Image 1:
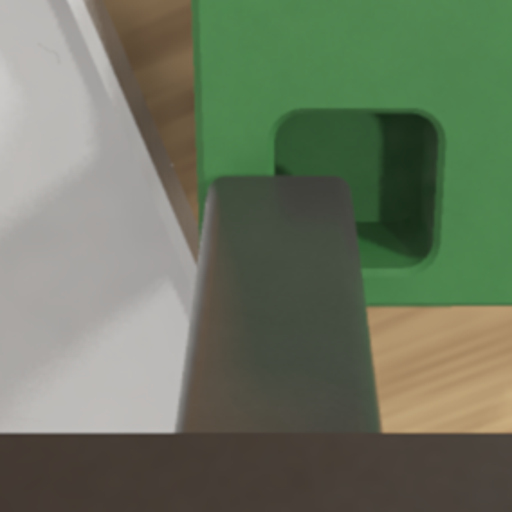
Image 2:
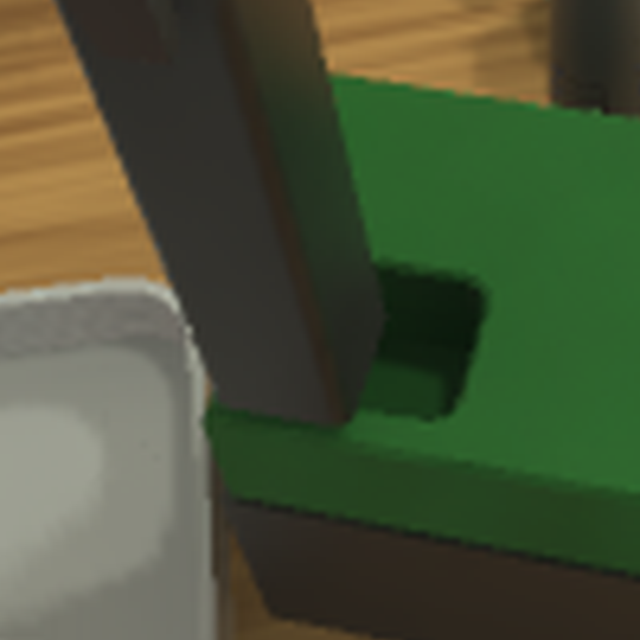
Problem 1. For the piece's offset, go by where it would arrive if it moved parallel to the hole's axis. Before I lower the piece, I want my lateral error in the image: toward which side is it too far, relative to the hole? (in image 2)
The left.
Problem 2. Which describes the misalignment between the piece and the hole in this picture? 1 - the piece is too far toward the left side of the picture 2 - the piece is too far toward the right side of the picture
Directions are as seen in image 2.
1
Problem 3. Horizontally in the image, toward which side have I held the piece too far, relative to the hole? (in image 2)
The left.
